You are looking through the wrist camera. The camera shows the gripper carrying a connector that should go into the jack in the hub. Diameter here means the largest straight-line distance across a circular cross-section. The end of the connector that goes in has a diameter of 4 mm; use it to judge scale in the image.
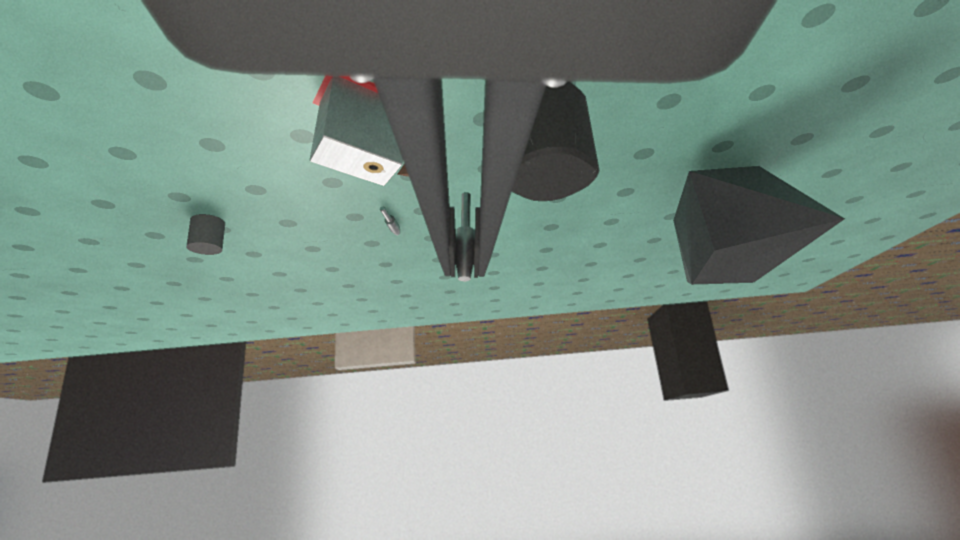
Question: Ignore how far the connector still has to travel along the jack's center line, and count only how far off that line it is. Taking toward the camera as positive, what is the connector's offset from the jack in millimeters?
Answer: 14.0 mm

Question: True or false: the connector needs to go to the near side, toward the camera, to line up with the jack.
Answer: False

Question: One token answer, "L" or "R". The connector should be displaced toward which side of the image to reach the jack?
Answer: L
